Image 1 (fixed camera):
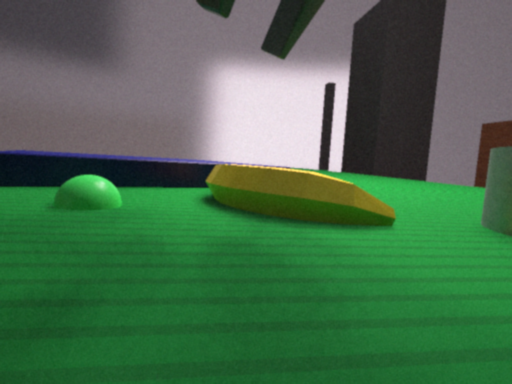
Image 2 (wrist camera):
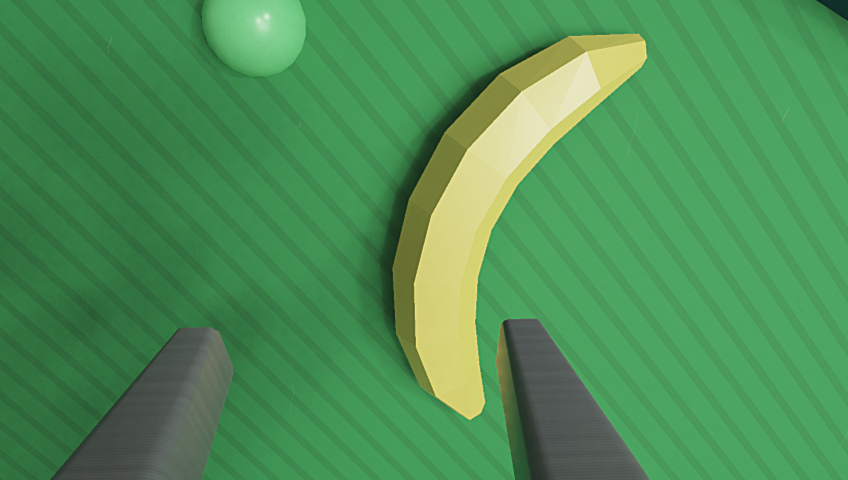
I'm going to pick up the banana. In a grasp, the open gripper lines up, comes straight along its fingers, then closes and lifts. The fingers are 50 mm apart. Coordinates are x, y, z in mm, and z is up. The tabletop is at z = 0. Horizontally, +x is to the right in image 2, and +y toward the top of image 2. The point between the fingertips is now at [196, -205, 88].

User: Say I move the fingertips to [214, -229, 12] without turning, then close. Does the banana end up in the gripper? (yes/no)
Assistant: yes

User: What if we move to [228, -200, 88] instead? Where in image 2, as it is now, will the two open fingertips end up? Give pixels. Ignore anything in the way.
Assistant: [402, 317] and [675, 310]

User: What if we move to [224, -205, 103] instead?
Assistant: [371, 390] and [685, 381]
